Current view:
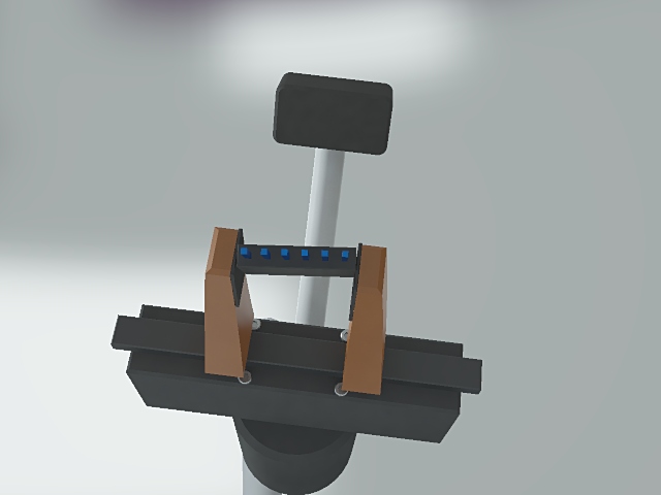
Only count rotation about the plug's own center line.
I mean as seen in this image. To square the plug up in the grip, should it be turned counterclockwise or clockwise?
Clockwise
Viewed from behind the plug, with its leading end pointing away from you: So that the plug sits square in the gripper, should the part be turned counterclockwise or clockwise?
Counterclockwise
